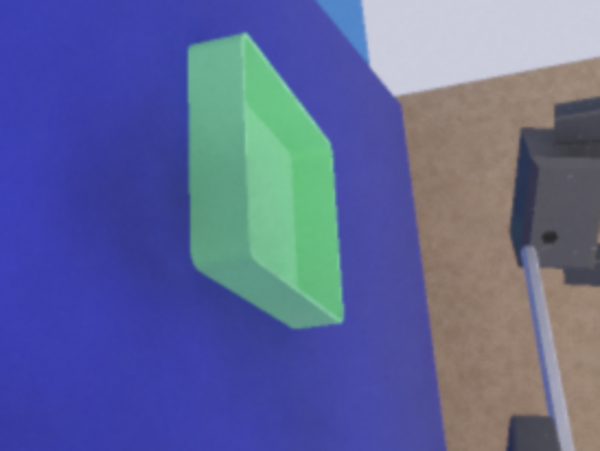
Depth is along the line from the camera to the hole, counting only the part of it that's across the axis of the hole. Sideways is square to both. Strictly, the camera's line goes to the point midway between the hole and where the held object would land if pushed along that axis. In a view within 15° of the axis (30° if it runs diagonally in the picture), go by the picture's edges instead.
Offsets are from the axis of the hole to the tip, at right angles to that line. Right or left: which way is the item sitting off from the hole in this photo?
left

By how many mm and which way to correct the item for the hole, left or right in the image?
6.0 mm right

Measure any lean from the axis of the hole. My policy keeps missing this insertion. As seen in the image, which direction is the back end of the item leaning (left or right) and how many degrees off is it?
Left, 3 degrees

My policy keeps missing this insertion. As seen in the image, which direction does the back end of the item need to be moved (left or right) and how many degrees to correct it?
Right, 3 degrees

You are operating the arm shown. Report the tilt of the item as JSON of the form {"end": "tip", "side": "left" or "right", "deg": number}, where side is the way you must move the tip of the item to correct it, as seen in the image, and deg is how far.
{"end": "tip", "side": "left", "deg": 3}
